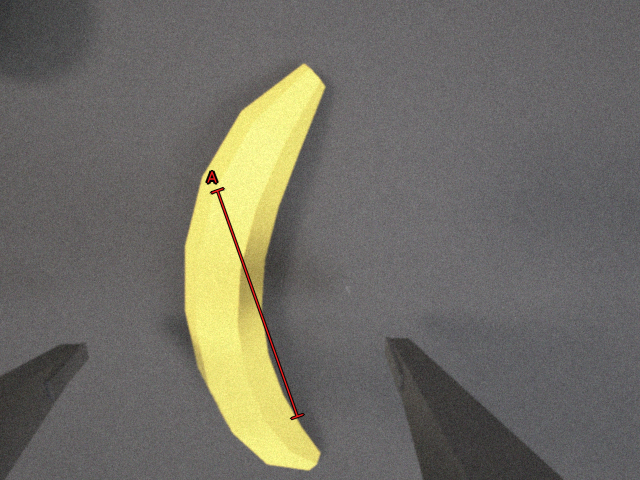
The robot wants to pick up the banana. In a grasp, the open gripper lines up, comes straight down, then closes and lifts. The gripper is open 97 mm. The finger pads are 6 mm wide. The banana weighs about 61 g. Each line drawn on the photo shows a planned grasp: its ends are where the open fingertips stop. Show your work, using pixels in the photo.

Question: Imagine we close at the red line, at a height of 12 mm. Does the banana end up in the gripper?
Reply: Open fingertips: [217, 190] and [297, 416]
Way in: a finger hits the banana at [213, 195].
Answer: No
